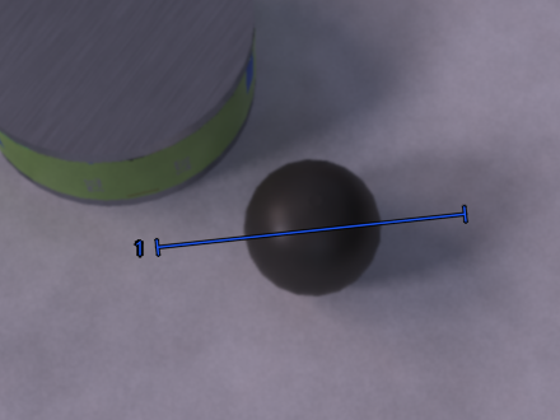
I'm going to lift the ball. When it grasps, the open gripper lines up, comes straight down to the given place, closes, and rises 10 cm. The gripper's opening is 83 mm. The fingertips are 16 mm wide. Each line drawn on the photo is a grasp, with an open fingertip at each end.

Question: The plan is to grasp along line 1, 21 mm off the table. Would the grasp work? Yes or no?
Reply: Yes
